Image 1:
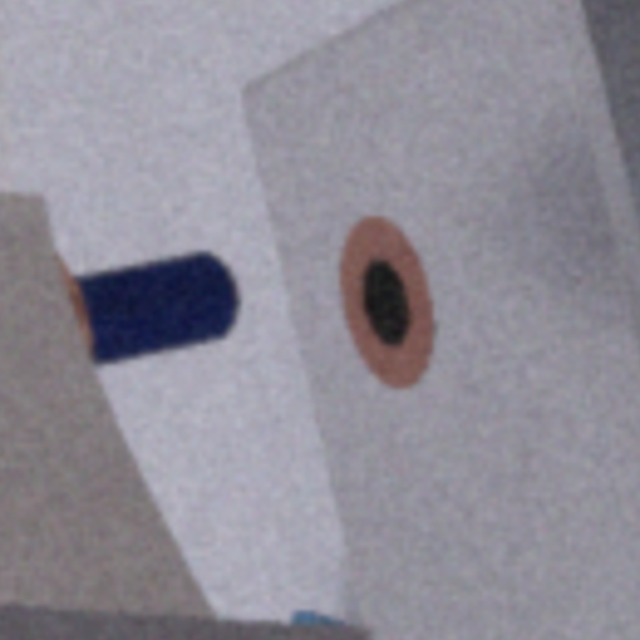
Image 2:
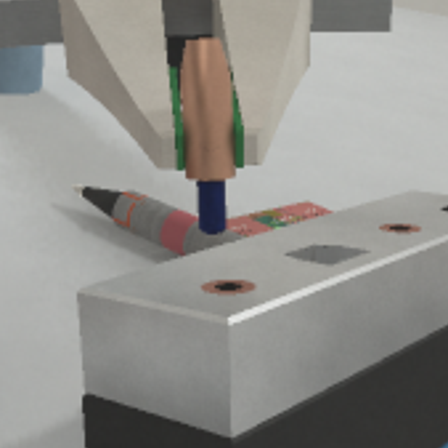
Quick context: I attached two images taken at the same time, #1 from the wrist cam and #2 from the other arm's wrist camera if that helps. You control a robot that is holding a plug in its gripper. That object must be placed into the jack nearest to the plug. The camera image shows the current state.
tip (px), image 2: [212, 232]
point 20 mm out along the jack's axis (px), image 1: [98, 366]
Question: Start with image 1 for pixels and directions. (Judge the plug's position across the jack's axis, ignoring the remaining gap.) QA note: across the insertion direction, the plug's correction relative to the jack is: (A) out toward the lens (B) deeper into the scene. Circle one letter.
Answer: B
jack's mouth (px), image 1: [386, 302]
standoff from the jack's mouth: 11 mm
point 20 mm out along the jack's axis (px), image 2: [225, 187]
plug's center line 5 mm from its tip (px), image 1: [150, 308]
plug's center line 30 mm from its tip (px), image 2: [205, 78]
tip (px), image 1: [225, 292]
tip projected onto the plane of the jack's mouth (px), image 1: [386, 258]
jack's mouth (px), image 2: [228, 286]
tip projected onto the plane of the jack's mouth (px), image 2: [215, 288]
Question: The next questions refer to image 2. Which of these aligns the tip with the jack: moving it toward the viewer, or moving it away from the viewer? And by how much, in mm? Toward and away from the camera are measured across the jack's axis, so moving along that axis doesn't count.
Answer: away, 1 mm
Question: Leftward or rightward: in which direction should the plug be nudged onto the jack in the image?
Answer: Rightward
